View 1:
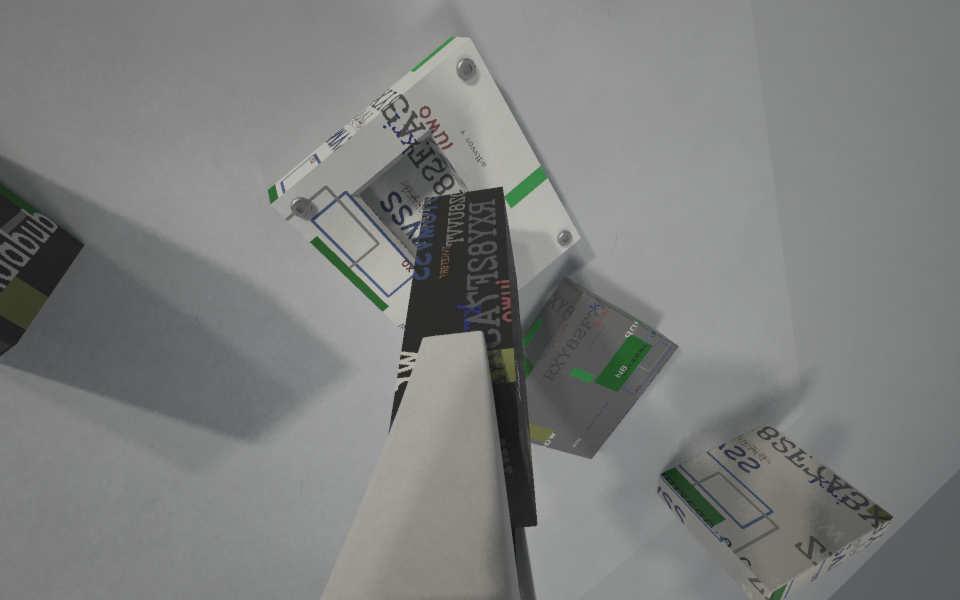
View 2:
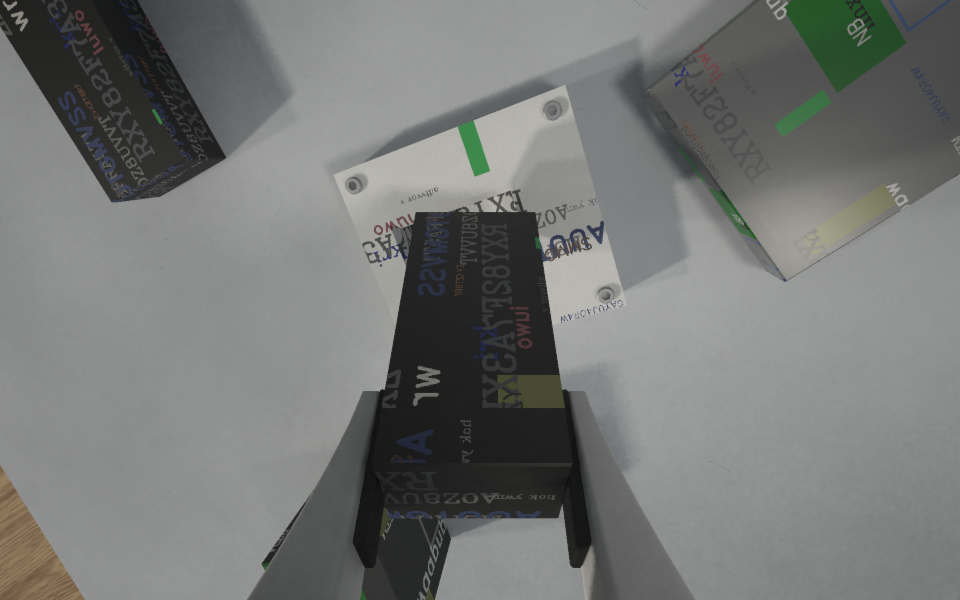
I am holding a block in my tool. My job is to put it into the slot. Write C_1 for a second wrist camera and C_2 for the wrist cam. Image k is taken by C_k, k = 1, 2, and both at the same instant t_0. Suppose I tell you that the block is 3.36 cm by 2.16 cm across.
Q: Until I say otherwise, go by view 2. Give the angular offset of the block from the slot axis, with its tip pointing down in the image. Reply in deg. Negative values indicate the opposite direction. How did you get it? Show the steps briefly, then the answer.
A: Tip at [475, 242]
50 mm back along its center line: [474, 376]
If it were straight, that would be at [436, 288]
The difference has a component of 95.5 px down in the image
At about 4.42 px/mm, that's 95.5 / 4.42 = 21.6 mm
Its back end leans asin(21.6 / 50) = 26° that way, so its tip points up in the image
Answer: -26
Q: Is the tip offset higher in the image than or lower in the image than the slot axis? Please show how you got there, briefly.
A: Tip at [475, 242], slot at [466, 250]
Gap along the axis ≈ 14.8 mm
Pushed straight in, it lands at [482, 233]
Its miss has a component of 17.5 px up in the image
Scale that way ≈ 3.03 px/mm
Offset = 17.5 / 3.03 = 5.8 mm
Answer: Higher
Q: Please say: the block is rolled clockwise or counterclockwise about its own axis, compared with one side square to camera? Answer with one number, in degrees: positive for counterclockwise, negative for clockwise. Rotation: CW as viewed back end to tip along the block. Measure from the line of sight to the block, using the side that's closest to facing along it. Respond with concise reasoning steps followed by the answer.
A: Across its tip, its midline runs from [420, 242] to [531, 242]
Square to the camera, that would run from [420, 241] to [531, 242]
So it's rolled about 1° counterclockwise
Answer: +1
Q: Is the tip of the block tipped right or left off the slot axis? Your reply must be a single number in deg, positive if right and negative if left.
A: -8
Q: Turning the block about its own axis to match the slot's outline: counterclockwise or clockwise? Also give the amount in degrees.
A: Counterclockwise, 21°
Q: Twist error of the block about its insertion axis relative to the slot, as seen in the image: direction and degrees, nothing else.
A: clockwise 21°
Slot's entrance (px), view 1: [434, 215]
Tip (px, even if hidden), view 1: [474, 241]
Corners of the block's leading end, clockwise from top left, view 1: [426, 198], [501, 187], [515, 278], [451, 286]
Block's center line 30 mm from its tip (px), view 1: [473, 312]
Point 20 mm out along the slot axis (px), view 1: [458, 238]
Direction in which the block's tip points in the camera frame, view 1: [0.00, -0.69, 0.73]
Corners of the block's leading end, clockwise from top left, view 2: [417, 212], [533, 212], [528, 269], [423, 269]
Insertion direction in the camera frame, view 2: [0.15, -0.30, 0.94]
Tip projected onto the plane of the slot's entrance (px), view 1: [456, 224]
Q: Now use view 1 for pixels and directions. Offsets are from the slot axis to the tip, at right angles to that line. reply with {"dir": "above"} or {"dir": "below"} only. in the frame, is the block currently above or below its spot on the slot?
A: {"dir": "below"}
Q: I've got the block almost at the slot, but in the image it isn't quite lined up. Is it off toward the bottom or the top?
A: bottom
